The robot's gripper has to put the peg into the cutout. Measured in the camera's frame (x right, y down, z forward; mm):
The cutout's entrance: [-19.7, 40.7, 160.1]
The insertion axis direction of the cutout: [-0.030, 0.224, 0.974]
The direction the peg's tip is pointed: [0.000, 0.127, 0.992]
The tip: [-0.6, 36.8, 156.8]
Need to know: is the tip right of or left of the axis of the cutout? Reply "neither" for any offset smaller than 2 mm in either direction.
Right
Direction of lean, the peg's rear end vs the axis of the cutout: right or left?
Left
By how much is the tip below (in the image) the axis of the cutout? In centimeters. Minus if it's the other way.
-0.3
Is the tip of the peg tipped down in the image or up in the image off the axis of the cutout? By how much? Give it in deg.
Up, 6°
